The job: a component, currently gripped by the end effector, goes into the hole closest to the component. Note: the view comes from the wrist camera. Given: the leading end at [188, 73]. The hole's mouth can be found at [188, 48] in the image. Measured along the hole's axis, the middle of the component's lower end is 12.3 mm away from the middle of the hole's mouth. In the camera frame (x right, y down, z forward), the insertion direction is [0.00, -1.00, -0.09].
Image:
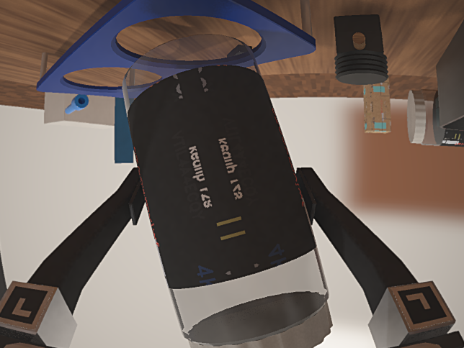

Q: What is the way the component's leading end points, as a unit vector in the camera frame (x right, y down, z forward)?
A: [-0.27, -0.95, 0.15]

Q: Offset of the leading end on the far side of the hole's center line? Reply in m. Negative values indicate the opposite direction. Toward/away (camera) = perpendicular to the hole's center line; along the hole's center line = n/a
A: 0.0038

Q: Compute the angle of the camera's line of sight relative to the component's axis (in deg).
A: 60 degrees

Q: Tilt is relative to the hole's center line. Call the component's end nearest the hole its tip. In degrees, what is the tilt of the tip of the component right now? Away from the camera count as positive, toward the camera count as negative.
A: +16°

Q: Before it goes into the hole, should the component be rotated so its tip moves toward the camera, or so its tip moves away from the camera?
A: It should be rotated so its tip moves toward the camera.

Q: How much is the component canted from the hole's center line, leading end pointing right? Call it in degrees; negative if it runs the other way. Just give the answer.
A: -14

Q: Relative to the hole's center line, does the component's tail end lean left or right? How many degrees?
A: right, 14 degrees

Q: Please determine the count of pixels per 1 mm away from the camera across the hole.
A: 0.7

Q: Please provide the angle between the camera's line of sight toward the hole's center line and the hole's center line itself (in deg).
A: 70 degrees

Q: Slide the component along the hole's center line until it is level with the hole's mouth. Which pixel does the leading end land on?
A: [188, 50]

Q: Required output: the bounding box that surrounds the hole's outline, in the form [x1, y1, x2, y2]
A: [115, 17, 262, 67]
